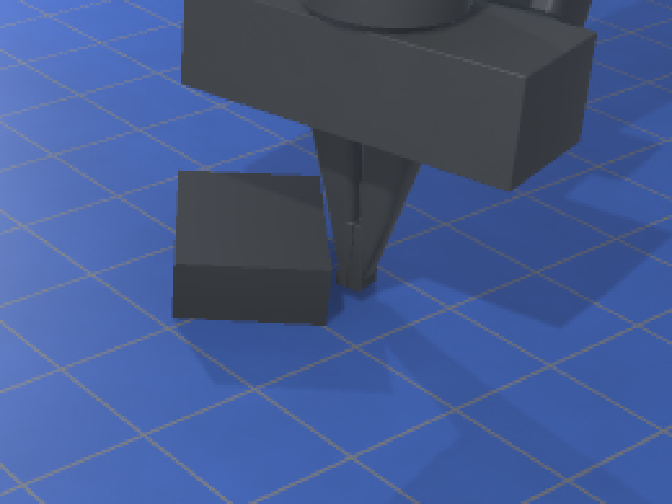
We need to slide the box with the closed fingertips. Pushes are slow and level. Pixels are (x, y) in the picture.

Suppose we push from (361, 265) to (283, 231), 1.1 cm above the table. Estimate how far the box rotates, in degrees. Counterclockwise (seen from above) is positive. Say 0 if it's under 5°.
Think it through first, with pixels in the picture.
In the picture, it goes mostly left.
The center of mass is at (249, 244).
The push's line passes above the center of mass.
Pushing left, above the center of mass, turns it counterclockwise.
Answer: 27
